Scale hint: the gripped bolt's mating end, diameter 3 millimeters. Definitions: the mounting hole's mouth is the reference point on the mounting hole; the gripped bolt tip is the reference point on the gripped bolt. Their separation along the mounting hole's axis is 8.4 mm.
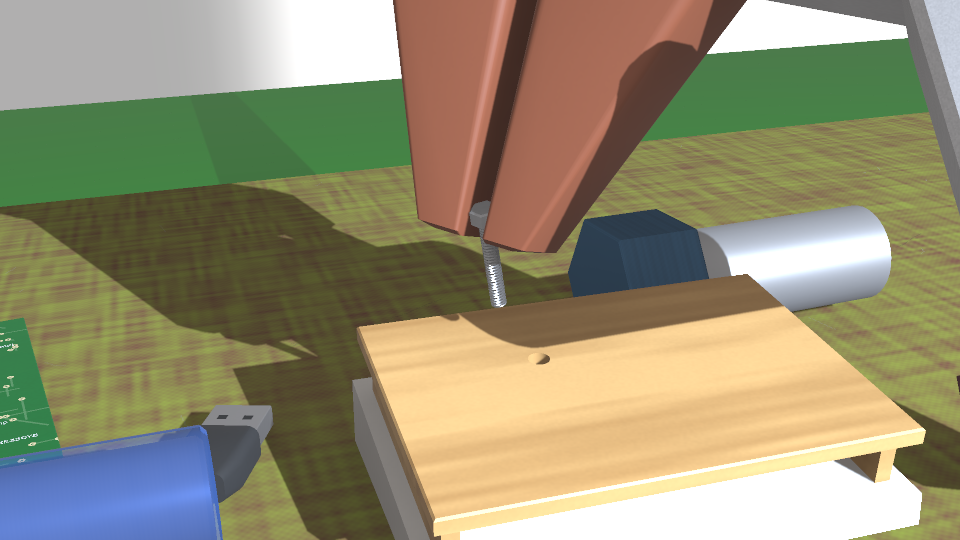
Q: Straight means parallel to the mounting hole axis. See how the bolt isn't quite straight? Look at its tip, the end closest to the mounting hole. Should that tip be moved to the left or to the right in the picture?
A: Left
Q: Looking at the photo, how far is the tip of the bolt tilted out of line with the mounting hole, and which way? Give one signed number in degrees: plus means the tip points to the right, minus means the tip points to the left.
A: 8°
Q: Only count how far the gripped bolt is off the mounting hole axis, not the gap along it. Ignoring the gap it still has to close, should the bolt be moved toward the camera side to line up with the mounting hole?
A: Yes
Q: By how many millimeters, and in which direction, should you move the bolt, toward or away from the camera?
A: 5.3 mm toward the camera
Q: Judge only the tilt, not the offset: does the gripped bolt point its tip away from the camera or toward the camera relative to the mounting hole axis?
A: Away
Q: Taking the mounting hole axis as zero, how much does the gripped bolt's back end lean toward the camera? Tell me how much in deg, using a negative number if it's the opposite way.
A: 9
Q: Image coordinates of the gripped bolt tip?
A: (498, 303)
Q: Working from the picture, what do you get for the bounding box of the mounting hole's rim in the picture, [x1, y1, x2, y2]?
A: [527, 352, 550, 364]
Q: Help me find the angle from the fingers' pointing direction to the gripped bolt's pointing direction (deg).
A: 37°
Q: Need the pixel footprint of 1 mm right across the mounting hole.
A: 5.5
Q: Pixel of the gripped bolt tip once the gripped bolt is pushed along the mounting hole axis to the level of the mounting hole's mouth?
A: (498, 342)
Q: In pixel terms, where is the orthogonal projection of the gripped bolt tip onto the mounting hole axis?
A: (540, 318)
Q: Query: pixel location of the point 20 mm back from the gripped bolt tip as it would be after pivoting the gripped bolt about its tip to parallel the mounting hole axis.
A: (500, 203)
